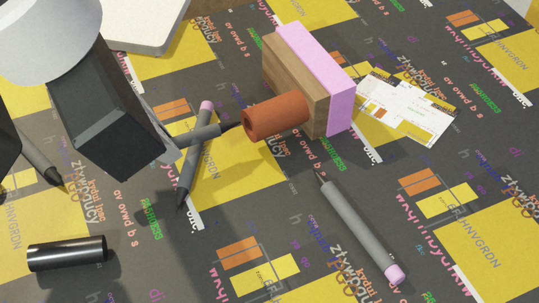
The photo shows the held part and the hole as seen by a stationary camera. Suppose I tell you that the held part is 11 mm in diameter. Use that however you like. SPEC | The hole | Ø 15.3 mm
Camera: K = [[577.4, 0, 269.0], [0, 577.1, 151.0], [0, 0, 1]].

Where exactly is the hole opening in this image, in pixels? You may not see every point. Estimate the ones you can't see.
(248, 126)
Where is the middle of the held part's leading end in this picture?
(240, 122)
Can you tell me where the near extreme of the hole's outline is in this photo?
(251, 125)
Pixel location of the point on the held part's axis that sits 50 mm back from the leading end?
(180, 141)
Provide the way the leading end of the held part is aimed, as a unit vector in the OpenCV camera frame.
[0.88, -0.32, 0.36]
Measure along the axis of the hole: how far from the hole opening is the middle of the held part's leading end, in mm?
3.2 mm
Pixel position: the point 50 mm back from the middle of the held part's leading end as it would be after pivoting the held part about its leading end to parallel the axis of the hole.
(181, 145)
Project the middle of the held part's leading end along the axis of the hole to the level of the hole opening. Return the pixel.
(244, 120)
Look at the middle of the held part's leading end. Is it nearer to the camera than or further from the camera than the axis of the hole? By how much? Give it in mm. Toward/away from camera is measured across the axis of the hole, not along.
Hard to tell from this view: somewhere between 6.0 mm nearer and 6.0 mm further. A closer look or another angle would help.
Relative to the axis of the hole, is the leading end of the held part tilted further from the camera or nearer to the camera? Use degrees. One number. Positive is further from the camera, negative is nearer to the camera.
3
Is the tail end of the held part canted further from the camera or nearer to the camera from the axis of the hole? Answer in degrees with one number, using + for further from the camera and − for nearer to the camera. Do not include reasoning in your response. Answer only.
-3
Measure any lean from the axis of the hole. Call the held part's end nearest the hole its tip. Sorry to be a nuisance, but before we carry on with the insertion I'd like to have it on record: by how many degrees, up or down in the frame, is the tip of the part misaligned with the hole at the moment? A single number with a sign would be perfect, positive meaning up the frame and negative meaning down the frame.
-3°
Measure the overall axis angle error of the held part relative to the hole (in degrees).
4 degrees
